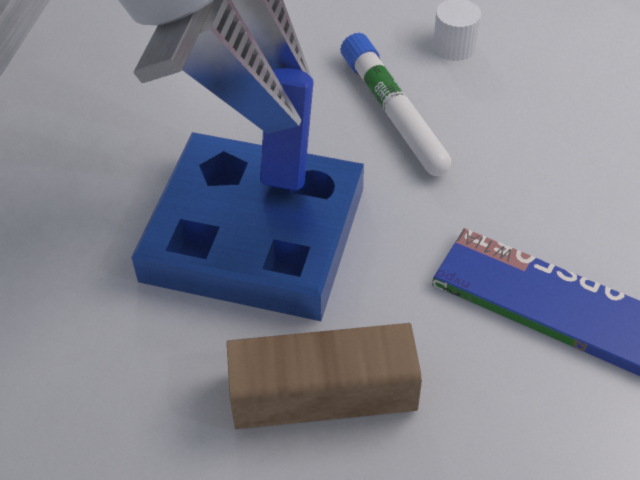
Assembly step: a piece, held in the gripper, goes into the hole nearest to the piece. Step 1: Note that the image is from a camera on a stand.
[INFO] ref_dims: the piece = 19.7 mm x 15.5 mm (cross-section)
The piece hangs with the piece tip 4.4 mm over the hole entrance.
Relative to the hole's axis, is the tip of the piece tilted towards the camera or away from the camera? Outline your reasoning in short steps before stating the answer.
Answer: If it were straight, the piece would be seen about 42° from end-on
It's seen about 60° from end-on
Its tail end leans 60 - 42 = 18° away from the camera, so its tip points towards the camera
Answer: Towards
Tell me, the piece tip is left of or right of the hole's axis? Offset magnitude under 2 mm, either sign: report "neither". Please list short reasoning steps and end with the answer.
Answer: Tip at [282, 182], hole at [312, 186]
Gap along the axis ≈ 4.4 mm
Pushed straight in, it lands at [282, 189]
Its miss has a component of 30.0 px left
Scale that way ≈ 2.26 px/mm
Offset = 30.0 / 2.26 = 13.3 mm
Answer: Left
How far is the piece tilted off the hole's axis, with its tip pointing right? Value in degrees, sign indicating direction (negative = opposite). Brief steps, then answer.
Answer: Tip at [282, 182]
50 mm back along its center line: [290, 77]
If it were straight, that would be at [276, 98]
The difference has a component of 13.9 px right
At about 2.46 px/mm, that's 13.9 / 2.46 = 5.7 mm
Its tail end leans asin(5.7 / 50) = 7° that way, so its tip points left
Answer: -7
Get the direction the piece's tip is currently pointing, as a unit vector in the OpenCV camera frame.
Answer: [-0.09, 0.84, 0.54]
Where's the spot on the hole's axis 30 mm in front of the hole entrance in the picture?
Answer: [311, 138]
